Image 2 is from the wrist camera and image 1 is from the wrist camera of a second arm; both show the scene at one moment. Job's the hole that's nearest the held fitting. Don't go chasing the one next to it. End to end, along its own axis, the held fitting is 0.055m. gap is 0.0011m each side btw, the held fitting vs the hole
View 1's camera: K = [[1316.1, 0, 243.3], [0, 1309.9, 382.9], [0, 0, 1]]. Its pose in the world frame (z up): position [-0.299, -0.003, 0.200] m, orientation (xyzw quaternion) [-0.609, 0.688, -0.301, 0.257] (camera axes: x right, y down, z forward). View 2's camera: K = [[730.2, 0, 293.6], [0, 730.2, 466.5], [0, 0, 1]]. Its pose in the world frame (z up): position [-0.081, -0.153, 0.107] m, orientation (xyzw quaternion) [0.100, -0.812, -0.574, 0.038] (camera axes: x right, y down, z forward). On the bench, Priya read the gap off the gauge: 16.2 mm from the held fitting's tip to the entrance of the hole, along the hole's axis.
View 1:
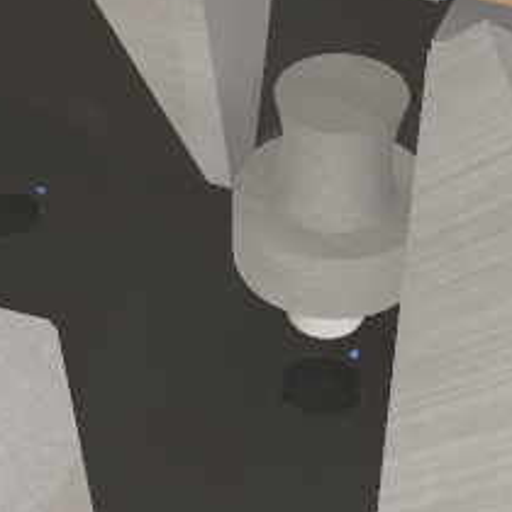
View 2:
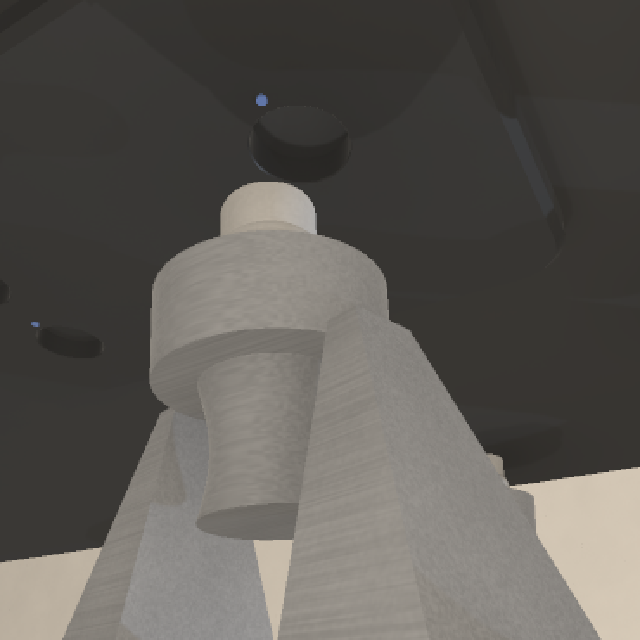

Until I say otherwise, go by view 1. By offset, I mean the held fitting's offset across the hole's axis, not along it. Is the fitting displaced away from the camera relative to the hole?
Yes

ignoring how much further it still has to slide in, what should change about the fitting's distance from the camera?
make it closer

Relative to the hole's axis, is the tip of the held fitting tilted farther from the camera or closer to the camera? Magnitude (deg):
farther, 5°

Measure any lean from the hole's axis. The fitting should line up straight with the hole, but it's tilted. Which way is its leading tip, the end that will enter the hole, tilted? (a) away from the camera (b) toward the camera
a
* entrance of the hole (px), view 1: (320, 384)
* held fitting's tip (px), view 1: (325, 311)
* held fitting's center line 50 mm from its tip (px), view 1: (340, 117)
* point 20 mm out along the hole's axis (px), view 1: (326, 313)
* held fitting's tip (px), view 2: (268, 211)
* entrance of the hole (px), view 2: (299, 147)
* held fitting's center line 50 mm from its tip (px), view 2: (275, 489)
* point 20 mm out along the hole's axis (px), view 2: (293, 238)
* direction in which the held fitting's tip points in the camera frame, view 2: [-0.03, -0.95, 0.30]
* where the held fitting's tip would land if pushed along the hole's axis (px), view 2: (273, 137)
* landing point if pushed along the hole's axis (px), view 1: (321, 368)

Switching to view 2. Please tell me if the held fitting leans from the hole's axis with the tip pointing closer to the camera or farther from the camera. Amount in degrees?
closer, 2°

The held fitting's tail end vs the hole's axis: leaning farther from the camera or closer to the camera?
farther
